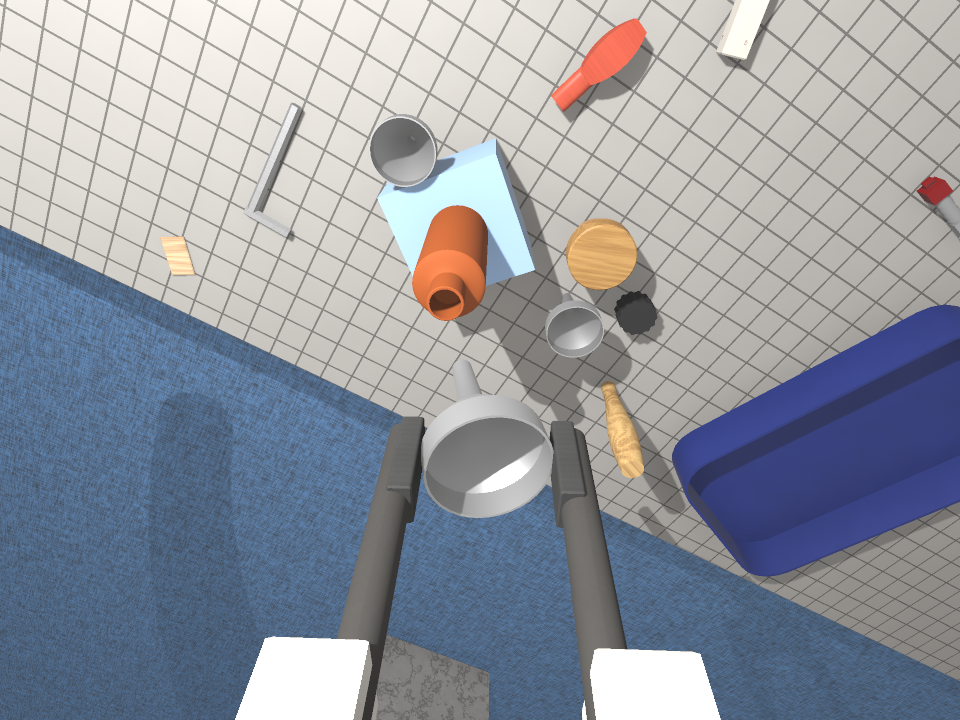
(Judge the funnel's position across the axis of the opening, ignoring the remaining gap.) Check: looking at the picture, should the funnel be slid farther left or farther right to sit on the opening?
Farther left
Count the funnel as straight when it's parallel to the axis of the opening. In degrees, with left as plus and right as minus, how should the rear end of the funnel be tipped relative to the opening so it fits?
+11°
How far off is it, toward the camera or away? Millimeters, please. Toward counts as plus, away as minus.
+5 mm
